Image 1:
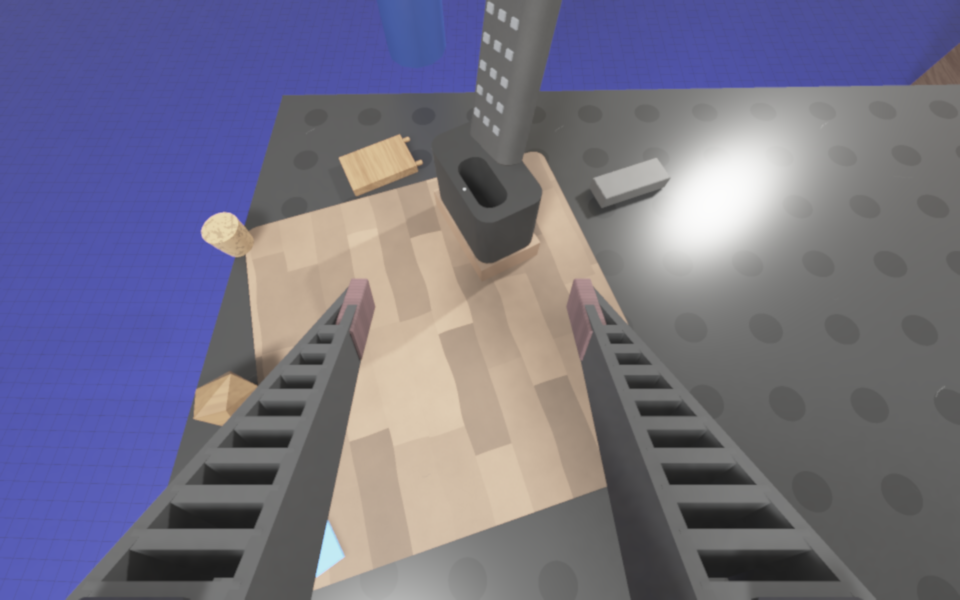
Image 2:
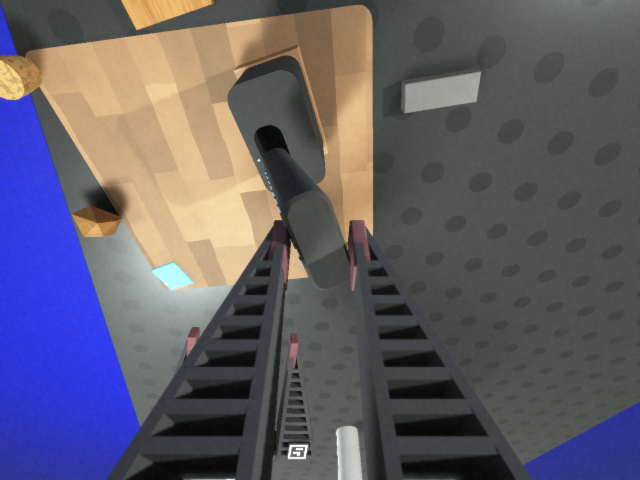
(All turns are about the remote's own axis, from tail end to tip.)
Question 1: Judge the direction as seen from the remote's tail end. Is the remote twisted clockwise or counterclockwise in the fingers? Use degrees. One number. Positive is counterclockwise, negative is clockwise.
19
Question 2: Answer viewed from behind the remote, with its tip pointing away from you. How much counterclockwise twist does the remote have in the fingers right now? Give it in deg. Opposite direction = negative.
19
